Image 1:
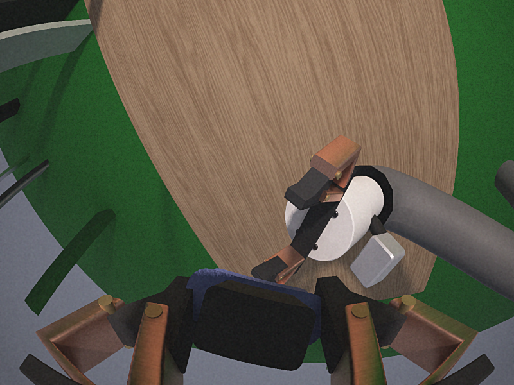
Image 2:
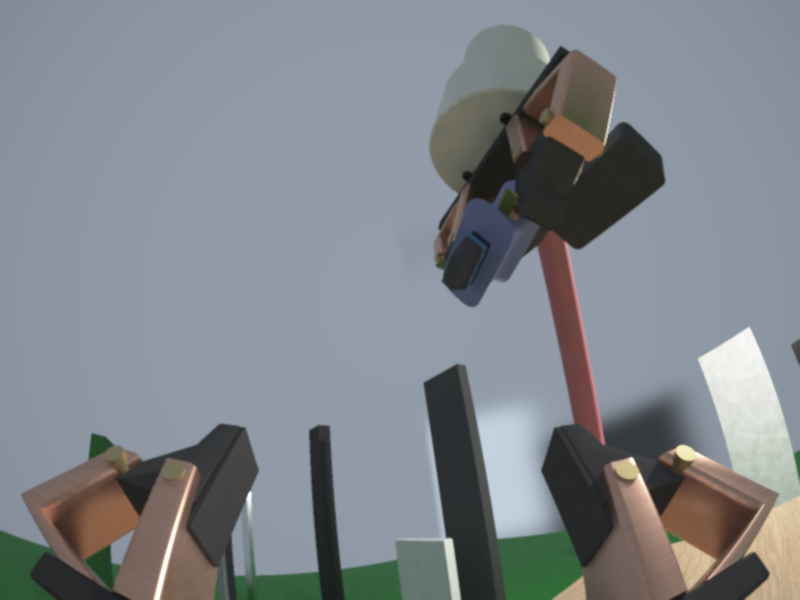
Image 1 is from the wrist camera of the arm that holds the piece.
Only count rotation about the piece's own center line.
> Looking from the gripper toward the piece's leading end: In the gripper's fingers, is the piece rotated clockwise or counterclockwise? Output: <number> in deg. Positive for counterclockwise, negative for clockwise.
-14

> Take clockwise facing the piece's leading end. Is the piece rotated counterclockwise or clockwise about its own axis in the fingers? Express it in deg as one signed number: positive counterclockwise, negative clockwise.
+14
